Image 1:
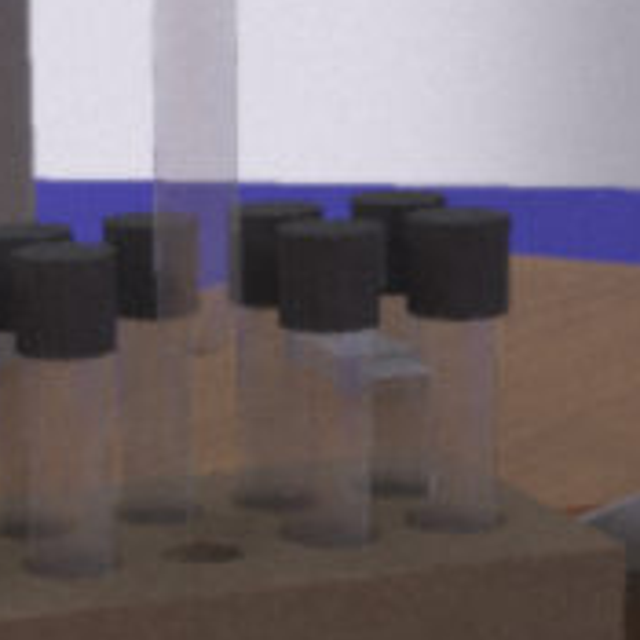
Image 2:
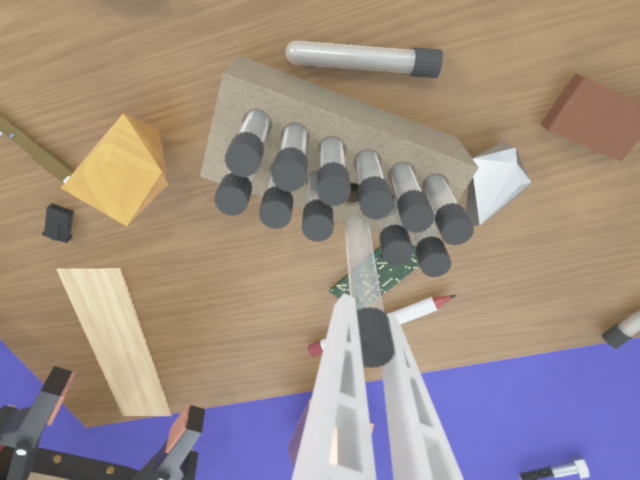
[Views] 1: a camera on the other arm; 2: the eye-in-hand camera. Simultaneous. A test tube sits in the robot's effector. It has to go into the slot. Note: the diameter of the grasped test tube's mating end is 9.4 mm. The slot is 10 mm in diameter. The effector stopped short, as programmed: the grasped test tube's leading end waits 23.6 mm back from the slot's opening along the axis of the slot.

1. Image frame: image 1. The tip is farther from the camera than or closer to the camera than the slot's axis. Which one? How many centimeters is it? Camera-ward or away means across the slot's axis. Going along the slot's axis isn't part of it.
0.00 cm

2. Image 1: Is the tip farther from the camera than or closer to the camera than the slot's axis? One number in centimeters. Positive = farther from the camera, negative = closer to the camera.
0.00

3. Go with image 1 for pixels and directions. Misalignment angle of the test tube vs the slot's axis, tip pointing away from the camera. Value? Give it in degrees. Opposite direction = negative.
0.0

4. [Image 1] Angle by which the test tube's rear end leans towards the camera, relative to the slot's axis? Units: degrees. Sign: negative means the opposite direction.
0.0

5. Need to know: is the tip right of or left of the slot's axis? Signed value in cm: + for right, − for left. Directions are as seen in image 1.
0.00

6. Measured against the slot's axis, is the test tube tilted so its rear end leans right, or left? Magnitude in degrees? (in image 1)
0.0 degrees
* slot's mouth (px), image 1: [202, 547]
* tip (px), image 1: [198, 354]
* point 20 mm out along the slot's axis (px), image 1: [199, 384]
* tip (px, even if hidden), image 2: [356, 222]
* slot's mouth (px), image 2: [352, 194]
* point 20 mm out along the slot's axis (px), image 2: [355, 217]
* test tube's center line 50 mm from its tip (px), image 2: [367, 309]
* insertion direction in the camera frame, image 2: [0.01, -0.56, 0.83]
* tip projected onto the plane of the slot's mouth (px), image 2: [352, 194]
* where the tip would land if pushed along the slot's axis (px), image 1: [201, 547]
